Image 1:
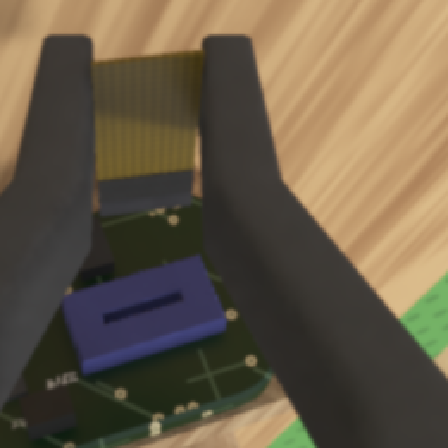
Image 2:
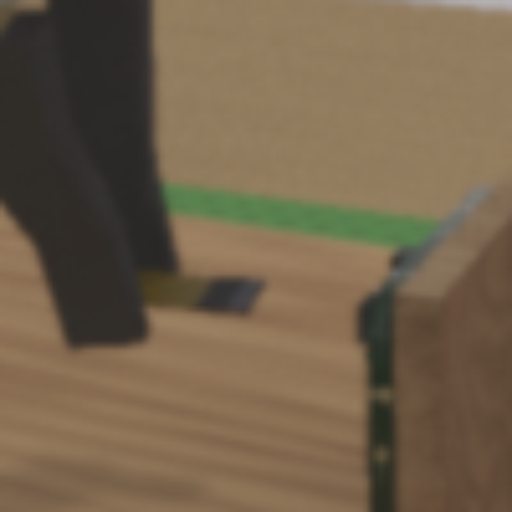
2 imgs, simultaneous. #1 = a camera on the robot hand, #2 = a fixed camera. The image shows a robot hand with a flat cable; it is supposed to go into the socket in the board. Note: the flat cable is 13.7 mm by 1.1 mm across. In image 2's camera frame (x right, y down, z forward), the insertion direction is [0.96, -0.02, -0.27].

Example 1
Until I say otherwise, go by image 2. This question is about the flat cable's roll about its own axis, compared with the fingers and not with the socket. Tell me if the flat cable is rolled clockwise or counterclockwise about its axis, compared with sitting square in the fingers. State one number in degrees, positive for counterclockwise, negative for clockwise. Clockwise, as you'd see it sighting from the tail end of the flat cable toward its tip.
+8
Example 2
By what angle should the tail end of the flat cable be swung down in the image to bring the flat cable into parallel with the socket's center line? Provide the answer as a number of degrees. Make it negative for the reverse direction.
+1
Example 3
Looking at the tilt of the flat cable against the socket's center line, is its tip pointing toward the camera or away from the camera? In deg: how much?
away, 1°
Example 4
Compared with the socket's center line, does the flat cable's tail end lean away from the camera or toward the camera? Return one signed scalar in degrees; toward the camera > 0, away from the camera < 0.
+1
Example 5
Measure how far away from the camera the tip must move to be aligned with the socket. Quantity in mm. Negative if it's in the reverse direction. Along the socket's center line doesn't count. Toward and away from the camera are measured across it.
0.0
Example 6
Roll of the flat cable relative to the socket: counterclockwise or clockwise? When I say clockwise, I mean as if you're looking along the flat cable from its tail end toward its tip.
clockwise
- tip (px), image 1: [145, 207]
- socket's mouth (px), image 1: [142, 306]
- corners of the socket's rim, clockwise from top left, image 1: [101, 314], [179, 290], [183, 299], [104, 323]
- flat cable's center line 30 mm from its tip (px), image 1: [147, 88]
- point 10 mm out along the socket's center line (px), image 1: [143, 280]
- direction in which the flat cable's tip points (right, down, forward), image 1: [-0.01, 0.56, 0.83]
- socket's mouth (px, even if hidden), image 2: [431, 306]
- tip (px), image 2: [257, 297]
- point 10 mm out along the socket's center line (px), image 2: [378, 303]
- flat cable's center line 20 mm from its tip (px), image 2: [154, 290]
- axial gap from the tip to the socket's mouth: 33.2 mm
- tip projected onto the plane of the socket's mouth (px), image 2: [431, 306]
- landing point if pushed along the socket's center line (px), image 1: [142, 306]
